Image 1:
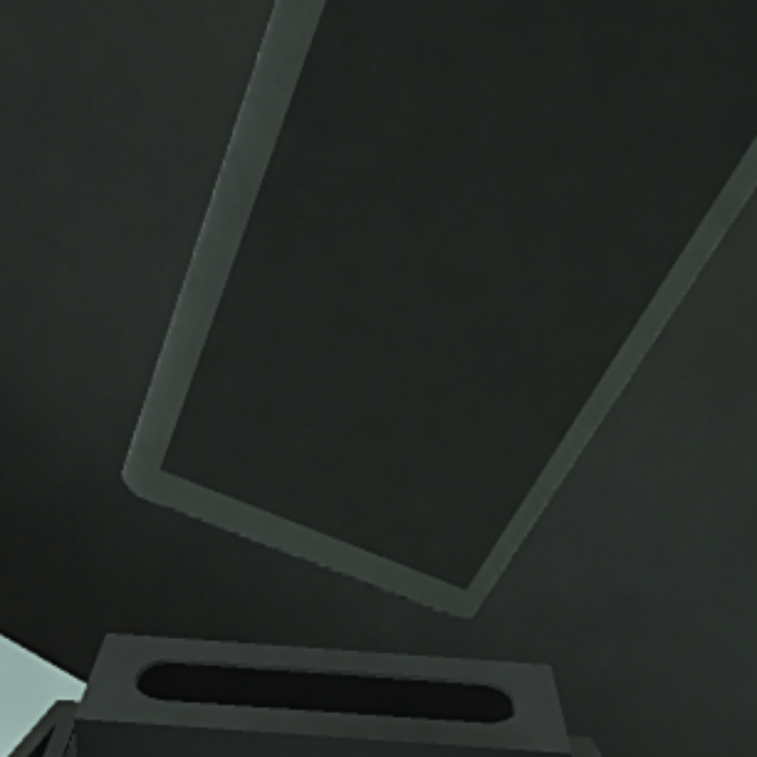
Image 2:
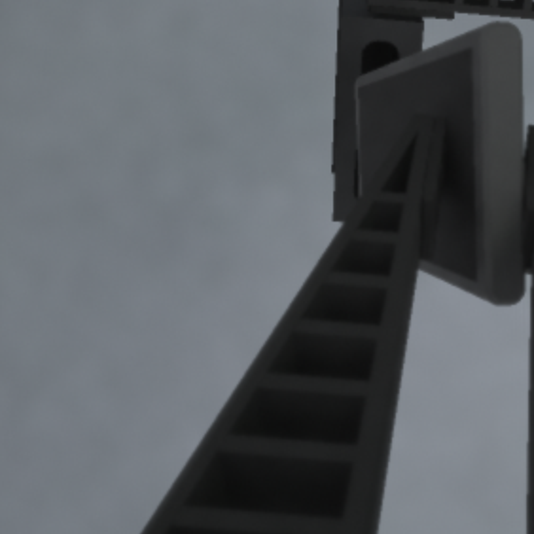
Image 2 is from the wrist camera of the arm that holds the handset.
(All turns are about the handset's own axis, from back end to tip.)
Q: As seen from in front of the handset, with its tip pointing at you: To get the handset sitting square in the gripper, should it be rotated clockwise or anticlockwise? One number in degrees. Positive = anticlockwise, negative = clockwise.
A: 6.4
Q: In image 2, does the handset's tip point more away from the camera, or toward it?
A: Away
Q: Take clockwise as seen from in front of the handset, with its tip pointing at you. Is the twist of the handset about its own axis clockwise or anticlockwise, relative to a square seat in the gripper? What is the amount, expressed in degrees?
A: Clockwise, 6.4 degrees
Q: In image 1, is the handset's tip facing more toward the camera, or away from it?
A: Away
